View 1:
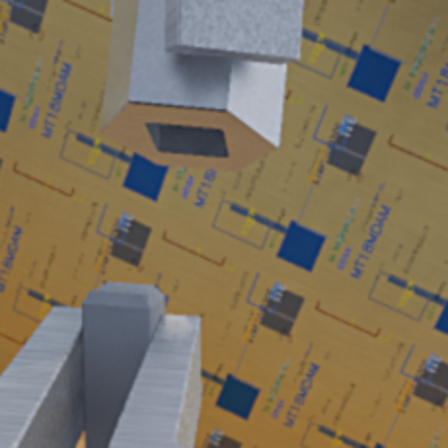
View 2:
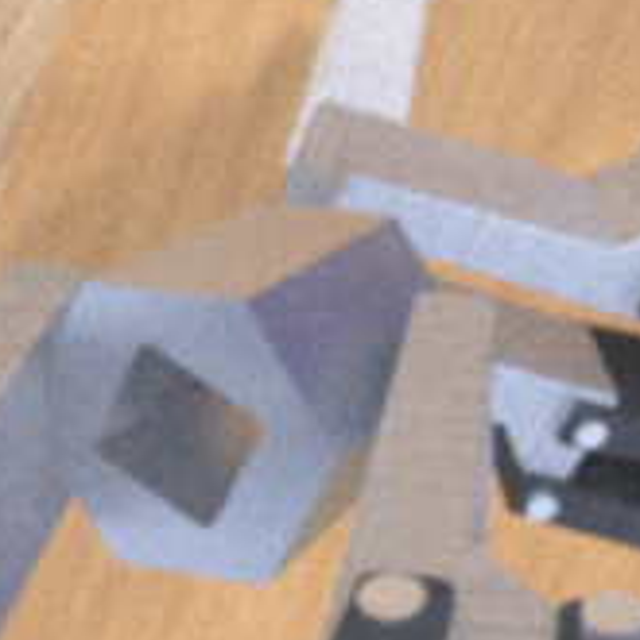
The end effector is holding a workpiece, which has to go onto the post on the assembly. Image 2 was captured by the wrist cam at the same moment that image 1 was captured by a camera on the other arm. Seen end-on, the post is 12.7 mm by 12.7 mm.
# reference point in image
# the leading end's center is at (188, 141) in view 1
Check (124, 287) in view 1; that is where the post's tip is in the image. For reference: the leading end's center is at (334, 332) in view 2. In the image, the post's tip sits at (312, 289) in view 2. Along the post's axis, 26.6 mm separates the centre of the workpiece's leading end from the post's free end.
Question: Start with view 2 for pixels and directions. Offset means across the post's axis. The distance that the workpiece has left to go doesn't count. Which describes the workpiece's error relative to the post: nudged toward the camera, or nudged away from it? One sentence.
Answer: It's nudged toward the camera.

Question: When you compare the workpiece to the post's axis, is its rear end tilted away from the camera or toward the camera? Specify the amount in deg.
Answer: Toward, 6°

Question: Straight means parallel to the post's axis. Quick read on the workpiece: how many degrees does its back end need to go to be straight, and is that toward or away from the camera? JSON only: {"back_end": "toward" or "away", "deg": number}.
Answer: {"back_end": "away", "deg": 6}

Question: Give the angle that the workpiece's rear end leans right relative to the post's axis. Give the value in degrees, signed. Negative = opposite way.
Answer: -22
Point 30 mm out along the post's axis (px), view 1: (124, 115)
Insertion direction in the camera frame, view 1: [-0.07, 0.94, 0.32]
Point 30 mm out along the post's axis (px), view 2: (281, 425)
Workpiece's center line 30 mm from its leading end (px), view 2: (183, 433)
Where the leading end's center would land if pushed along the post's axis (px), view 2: (356, 219)
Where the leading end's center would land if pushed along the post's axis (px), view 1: (185, 293)
